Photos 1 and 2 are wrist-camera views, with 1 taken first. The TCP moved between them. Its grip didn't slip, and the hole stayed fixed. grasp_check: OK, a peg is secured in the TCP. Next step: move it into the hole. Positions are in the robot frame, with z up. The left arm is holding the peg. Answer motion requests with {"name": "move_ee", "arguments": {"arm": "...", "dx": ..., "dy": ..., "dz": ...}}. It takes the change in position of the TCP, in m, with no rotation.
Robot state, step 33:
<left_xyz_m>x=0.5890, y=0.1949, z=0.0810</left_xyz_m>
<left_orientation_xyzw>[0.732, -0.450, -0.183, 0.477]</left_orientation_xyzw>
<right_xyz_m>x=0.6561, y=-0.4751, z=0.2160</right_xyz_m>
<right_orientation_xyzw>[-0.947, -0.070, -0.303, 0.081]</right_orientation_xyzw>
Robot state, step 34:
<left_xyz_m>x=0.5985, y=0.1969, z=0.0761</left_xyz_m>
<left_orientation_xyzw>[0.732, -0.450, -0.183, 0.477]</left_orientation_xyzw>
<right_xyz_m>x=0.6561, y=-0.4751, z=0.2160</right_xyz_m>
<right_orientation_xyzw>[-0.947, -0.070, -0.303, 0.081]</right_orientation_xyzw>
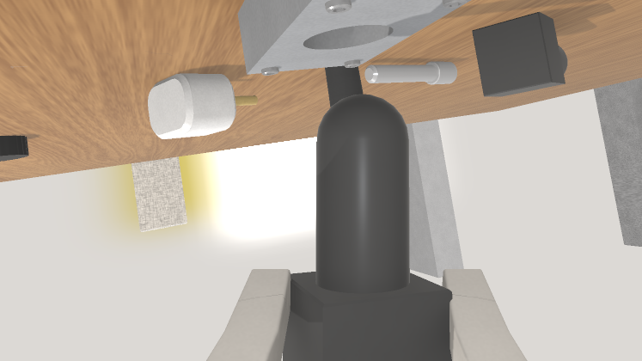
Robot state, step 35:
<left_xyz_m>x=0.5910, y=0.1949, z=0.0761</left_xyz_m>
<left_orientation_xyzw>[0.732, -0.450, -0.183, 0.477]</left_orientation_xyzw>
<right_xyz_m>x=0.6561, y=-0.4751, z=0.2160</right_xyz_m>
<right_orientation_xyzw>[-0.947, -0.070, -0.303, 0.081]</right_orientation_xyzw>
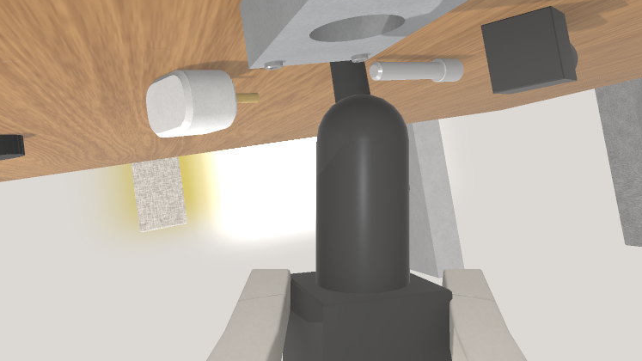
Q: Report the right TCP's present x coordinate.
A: 0.6561 m
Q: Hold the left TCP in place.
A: {"name": "move_ee", "arguments": {"arm": "left", "dx": 0.0000, "dy": 0.0000, "dz": 0.0000}}
